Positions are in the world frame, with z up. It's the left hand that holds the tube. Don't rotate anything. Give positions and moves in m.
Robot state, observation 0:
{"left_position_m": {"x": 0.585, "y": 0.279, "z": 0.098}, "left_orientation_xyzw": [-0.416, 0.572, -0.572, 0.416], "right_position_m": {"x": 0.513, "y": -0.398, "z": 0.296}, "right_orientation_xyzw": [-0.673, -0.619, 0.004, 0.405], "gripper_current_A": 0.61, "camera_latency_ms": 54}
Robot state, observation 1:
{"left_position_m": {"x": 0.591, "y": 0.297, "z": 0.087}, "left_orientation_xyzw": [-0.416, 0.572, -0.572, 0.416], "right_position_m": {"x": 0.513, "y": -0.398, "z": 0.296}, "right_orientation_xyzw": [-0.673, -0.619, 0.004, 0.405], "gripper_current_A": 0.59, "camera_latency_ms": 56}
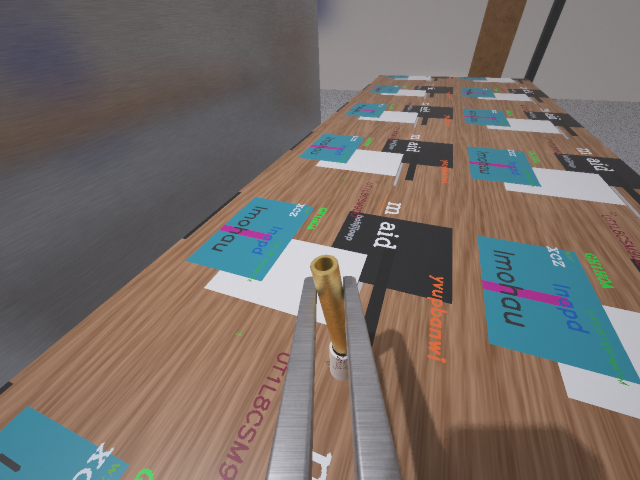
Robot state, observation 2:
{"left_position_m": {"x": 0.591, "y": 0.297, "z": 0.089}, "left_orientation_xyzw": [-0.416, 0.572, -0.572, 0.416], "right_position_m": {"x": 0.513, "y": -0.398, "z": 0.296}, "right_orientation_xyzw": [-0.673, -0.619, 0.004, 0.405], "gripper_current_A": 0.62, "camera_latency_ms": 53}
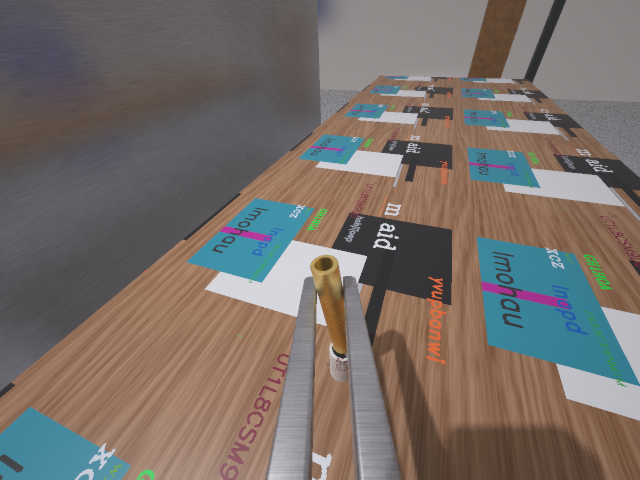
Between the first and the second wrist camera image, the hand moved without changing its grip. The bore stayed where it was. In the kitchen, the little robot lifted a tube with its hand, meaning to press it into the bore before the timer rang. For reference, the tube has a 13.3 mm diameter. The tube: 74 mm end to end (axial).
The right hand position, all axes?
{"x": 0.513, "y": -0.398, "z": 0.296}
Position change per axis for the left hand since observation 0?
{"x": 0.006, "y": 0.018, "z": -0.009}
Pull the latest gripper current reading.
0.62 A
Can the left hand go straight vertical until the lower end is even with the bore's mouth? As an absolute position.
{"x": 0.591, "y": 0.297, "z": 0.085}
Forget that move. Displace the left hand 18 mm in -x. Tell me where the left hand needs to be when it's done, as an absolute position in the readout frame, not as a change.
{"x": 0.573, "y": 0.297, "z": 0.089}
